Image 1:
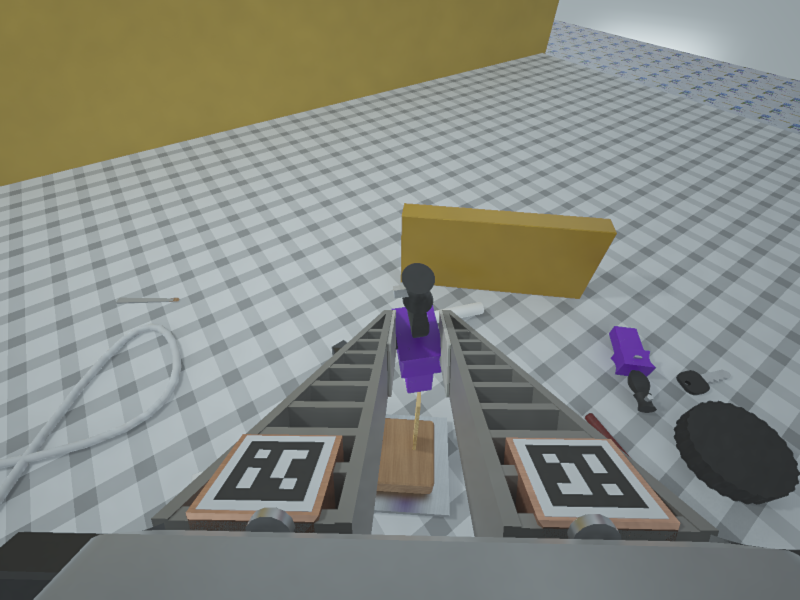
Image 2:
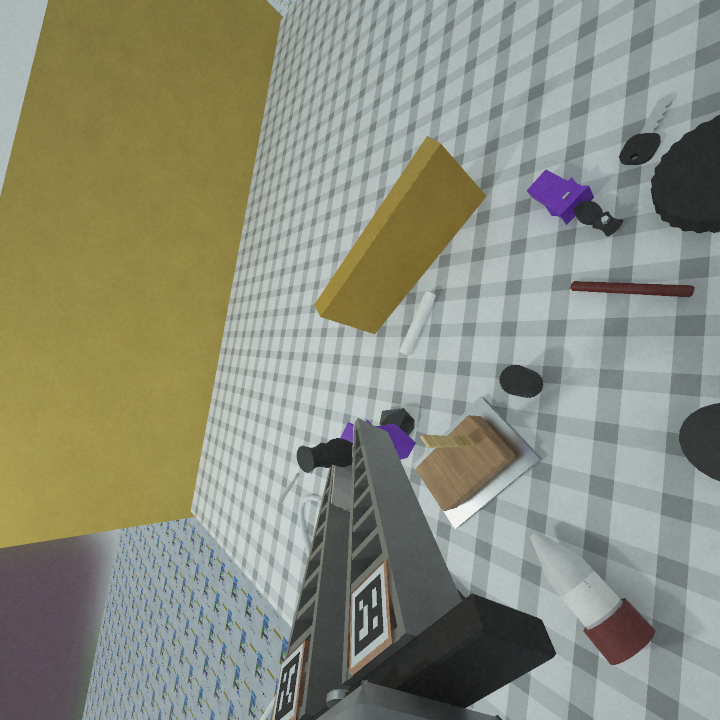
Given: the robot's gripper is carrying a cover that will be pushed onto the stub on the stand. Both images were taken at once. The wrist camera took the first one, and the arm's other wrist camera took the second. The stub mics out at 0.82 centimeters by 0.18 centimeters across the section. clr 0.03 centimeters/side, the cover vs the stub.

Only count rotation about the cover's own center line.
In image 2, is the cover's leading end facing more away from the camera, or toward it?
away
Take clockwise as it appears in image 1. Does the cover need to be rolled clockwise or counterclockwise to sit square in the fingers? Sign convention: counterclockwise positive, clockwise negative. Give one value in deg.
-10
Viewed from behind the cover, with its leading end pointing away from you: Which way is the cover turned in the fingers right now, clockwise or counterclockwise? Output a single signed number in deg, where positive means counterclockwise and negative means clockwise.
10
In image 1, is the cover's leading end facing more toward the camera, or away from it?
away
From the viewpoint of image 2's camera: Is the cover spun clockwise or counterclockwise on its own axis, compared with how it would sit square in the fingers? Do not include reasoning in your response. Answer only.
counterclockwise
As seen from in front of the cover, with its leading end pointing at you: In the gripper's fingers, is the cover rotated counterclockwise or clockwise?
clockwise
